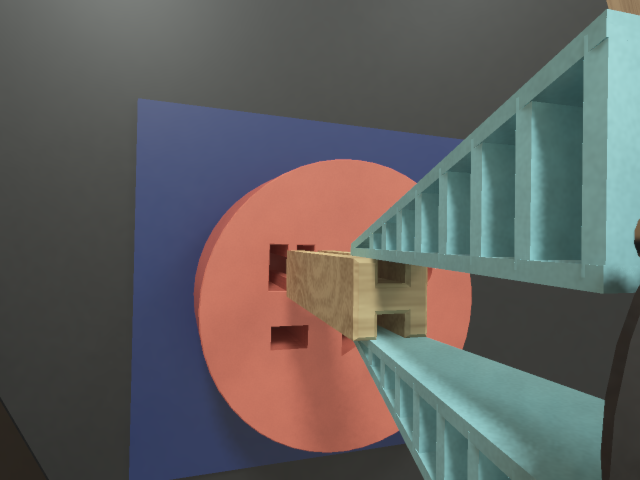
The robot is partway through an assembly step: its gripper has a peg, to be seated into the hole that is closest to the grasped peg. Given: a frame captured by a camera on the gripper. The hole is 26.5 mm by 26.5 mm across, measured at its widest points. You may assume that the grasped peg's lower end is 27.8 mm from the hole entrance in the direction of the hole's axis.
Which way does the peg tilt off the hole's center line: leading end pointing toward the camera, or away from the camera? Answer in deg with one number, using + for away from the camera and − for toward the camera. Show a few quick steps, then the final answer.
Leading end at (308, 272)
50 mm back along its center line: (339, 282)
If it were straight, that would be at (346, 285)
The difference has a component of 7.5 px toward the camera
At about 2.3 px/mm, that's 7.5 / 2.3 = 3.3 mm
Its rear end leans asin(3.3 / 50) = 4° that way, so its leading end points away from the camera
Answer: 4

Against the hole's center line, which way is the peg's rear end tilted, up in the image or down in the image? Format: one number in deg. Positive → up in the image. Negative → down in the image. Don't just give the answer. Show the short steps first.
Leading end at (308, 272)
50 mm back along its center line: (339, 282)
If it were straight, that would be at (346, 285)
The difference has a component of 1.0 px up in the image
At about 2.51 px/mm, that's 1.0 / 2.51 = 0.4 mm
Its rear end leans asin(0.4 / 50) = 0° that way
Answer: 0

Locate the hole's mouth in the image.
(292, 268)

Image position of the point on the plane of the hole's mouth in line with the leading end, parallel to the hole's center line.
(293, 267)

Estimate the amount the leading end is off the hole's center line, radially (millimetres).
1.2 mm
